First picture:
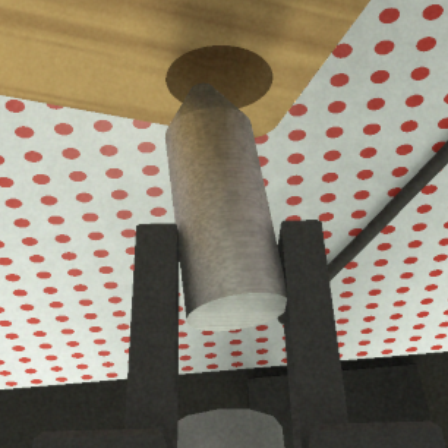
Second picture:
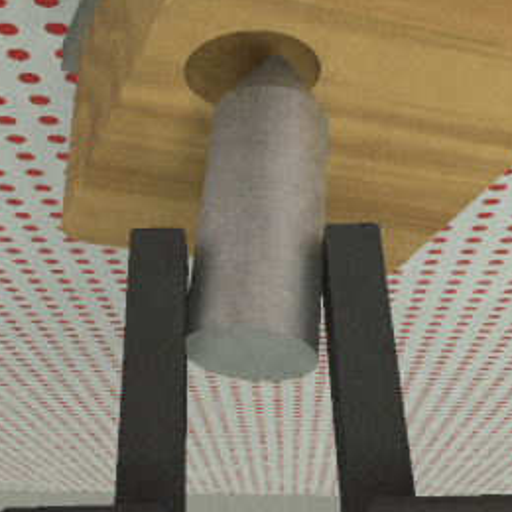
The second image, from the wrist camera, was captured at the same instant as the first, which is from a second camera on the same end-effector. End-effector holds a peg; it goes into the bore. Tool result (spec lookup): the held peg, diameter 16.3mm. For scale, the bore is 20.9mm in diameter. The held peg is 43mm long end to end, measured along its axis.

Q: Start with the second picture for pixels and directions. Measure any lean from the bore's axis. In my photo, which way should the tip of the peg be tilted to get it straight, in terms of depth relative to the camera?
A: Toward the camera
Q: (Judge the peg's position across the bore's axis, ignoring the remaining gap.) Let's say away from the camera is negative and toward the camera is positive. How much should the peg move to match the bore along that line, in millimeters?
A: -2.3 mm
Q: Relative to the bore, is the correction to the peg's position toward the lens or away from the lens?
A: Away from the lens
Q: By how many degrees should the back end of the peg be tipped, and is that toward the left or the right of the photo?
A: 7°, toward the right.
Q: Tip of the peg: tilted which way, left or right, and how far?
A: 7° to the right
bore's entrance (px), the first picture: [219, 80]
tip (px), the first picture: [201, 89]
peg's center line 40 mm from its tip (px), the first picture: [235, 293]
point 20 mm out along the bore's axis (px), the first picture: [222, 170]
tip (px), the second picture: [276, 64]
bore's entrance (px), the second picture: [252, 72]
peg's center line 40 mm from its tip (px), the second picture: [251, 329]
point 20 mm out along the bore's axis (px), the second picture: [257, 191]
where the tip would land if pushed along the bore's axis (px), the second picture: [276, 62]
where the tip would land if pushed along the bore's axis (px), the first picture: [201, 88]
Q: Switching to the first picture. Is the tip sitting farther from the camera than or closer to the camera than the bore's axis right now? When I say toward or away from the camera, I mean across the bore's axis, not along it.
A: farther
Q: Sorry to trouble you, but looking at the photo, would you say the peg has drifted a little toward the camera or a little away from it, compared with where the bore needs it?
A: away
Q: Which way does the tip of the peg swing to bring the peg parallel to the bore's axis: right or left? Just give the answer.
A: right
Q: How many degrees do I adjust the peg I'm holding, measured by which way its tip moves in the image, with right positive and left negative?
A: 7°
